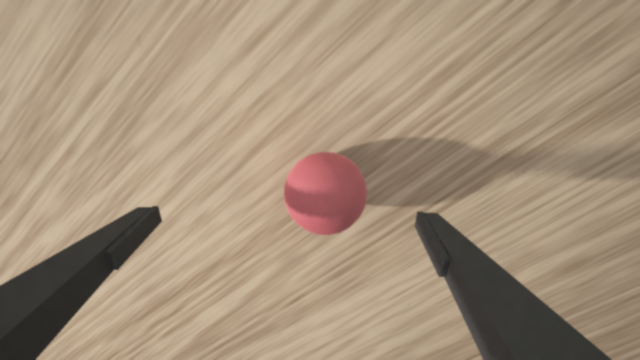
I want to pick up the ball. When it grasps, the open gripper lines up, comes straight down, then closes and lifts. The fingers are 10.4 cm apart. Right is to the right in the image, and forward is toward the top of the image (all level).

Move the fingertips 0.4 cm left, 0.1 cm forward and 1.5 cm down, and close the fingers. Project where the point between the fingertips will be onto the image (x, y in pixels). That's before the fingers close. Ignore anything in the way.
[282, 195]

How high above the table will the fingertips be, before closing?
2.6 cm

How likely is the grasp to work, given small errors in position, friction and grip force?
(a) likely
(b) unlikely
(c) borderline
c

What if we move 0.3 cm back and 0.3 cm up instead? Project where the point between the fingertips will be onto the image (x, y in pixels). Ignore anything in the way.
[287, 227]

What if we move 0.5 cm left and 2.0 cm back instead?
[277, 253]
